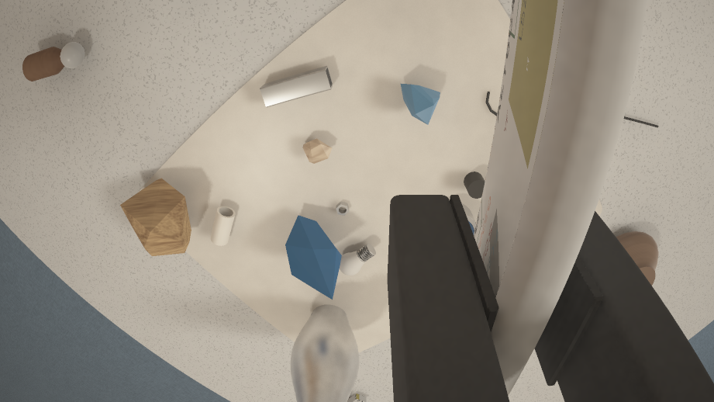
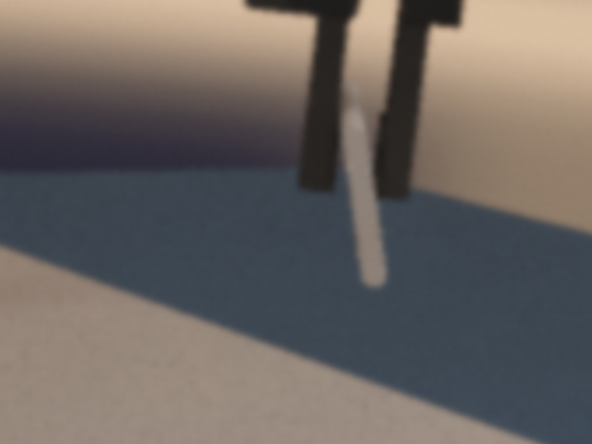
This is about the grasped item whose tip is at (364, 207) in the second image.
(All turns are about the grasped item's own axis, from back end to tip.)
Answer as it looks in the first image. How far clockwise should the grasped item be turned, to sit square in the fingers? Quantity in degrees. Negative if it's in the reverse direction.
-15
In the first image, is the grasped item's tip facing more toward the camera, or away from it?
away
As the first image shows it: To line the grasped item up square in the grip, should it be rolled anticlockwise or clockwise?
anticlockwise
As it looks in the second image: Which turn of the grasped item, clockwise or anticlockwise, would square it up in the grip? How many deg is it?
clockwise, 15 degrees
